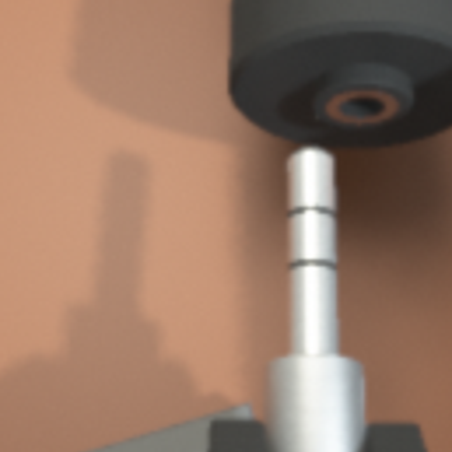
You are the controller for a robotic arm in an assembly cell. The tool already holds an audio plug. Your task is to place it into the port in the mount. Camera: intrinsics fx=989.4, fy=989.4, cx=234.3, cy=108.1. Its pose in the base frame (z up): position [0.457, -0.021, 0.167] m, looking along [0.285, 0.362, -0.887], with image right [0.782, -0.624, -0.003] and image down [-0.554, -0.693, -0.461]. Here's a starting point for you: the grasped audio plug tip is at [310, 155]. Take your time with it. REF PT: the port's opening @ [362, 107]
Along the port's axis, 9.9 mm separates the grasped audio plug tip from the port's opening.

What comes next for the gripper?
Move the audio plug 8 mm right and 5 mm to the far side. Then guide it straight in.
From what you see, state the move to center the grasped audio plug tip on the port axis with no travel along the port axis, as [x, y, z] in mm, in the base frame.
[6.2, -5.2, -3.8]
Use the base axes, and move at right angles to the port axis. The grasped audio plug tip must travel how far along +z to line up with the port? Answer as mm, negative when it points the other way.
-4
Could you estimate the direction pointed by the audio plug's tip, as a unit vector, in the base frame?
[0.64, 0.77, -0.01]
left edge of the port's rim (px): [338, 107]
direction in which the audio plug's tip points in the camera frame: [0.02, -0.88, 0.47]
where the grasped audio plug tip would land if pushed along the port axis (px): [309, 94]
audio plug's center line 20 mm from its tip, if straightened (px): [312, 292]
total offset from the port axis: 9 mm
